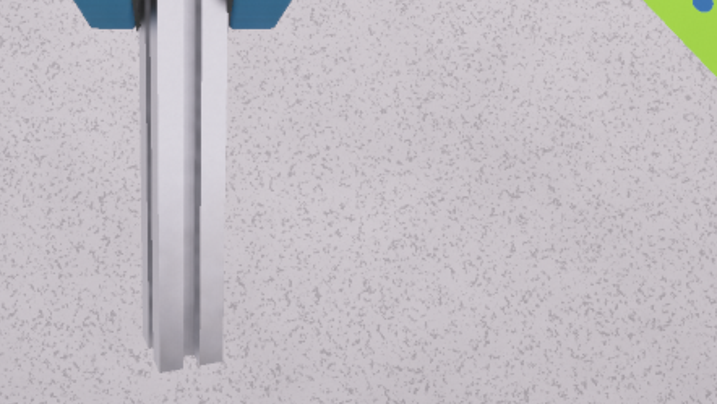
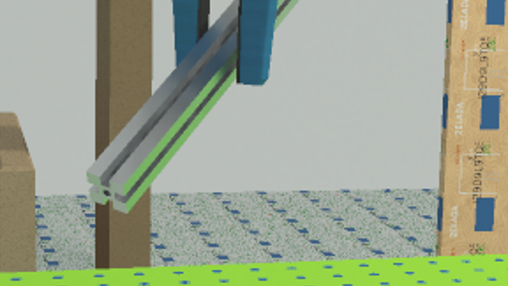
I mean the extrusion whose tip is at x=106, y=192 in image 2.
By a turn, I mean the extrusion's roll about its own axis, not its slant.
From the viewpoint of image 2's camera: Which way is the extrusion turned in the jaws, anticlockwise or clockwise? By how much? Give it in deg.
clockwise, 17 deg

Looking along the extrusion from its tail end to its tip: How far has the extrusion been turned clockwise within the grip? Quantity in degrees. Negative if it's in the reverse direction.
-17
